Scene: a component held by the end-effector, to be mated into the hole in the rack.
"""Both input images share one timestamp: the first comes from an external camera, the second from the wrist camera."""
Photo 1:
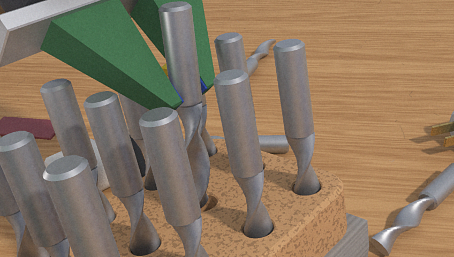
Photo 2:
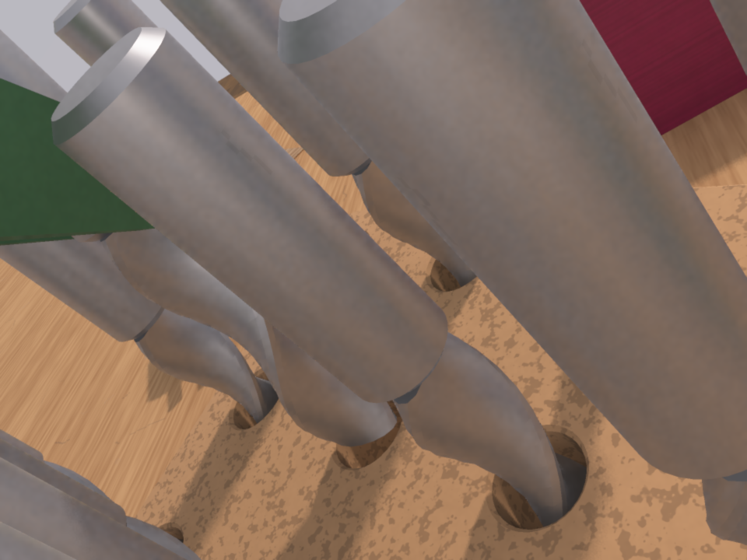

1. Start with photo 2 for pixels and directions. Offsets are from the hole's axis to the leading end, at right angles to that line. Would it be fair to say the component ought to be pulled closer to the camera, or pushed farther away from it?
pushed

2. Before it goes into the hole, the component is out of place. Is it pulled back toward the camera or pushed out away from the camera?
Pulled back

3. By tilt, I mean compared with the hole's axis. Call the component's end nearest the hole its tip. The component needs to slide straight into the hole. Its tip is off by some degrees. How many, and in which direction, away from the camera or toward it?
4 degrees, toward the camera.

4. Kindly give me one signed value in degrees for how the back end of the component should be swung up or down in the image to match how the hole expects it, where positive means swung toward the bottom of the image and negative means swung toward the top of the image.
+3°
